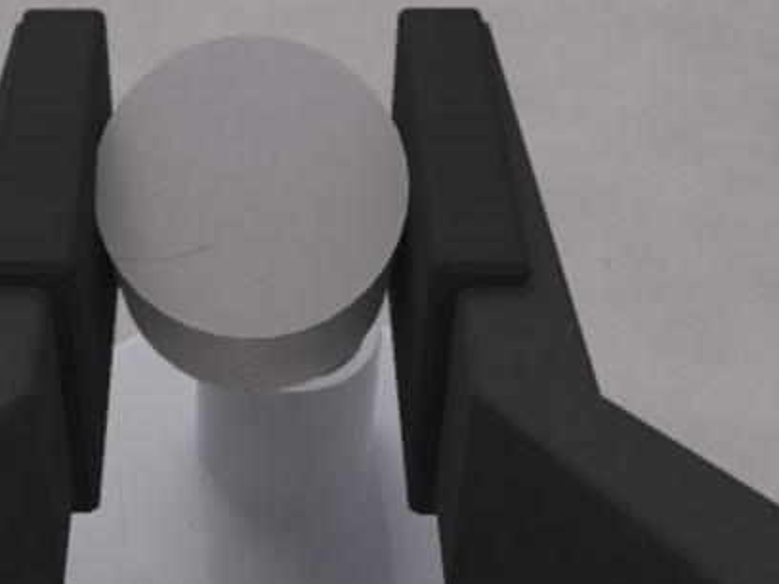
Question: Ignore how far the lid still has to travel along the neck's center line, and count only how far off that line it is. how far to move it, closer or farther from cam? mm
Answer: farther, 6.9 mm
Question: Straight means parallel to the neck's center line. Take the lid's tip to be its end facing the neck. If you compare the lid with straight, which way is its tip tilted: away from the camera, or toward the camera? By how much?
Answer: Away from the camera, 32 degrees
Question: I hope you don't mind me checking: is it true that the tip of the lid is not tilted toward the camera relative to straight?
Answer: Yes
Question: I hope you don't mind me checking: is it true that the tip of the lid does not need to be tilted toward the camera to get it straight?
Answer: No
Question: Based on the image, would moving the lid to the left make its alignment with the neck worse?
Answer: Yes
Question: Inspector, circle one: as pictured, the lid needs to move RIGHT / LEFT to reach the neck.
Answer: Right
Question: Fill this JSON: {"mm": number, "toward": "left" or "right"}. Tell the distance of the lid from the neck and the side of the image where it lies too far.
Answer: {"mm": 2.9, "toward": "left"}
